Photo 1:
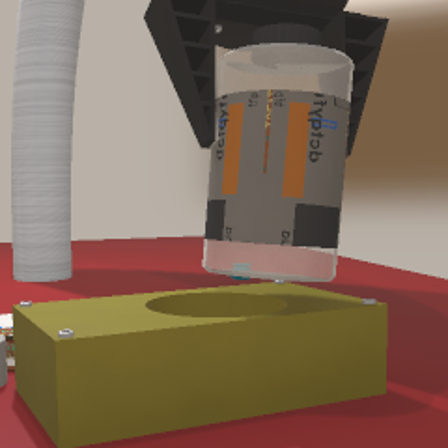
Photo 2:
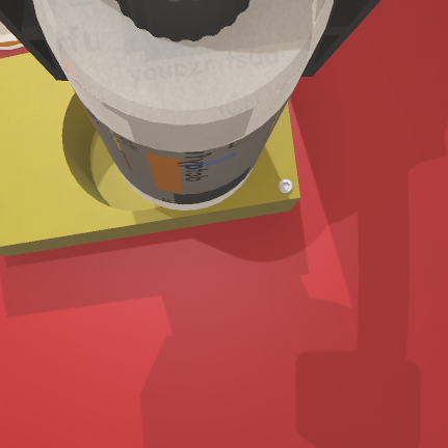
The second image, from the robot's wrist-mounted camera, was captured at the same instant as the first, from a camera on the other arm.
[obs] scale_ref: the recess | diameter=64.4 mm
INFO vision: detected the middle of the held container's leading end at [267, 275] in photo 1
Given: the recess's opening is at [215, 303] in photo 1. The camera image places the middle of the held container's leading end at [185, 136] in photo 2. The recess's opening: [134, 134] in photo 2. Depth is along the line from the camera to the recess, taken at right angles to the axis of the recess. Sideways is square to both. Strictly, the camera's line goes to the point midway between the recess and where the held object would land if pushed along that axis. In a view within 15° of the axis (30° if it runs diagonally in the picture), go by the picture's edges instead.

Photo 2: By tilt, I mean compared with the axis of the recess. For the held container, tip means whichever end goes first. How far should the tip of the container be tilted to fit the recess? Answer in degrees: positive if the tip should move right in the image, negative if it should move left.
+6.4°

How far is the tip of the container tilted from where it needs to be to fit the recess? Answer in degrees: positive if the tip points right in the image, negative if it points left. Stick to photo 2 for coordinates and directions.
-6.4°

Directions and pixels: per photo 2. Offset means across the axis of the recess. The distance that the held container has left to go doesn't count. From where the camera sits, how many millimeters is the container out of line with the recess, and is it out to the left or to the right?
18 mm, to the right

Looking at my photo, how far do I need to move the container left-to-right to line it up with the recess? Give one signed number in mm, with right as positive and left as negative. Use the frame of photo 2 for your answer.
-18 mm

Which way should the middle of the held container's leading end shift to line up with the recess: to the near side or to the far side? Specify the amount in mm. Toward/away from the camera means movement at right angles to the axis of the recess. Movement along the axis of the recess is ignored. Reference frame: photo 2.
Far side, 16 mm

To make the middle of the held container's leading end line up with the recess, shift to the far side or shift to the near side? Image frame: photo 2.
Far side
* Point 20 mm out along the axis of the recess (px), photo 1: [214, 260]
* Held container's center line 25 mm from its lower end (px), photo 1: [271, 220]
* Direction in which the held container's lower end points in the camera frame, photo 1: [-0.07, 1.00, 0.05]
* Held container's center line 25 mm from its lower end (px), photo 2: [185, 111]
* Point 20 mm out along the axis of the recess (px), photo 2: [123, 119]
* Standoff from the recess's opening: 12 mm
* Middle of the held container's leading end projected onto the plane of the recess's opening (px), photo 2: [188, 145]
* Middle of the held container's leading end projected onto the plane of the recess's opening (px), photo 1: [267, 302]

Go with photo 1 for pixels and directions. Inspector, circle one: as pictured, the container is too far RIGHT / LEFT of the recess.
Right

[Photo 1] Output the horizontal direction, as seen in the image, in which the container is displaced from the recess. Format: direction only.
right

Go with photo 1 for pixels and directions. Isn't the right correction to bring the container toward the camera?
Yes
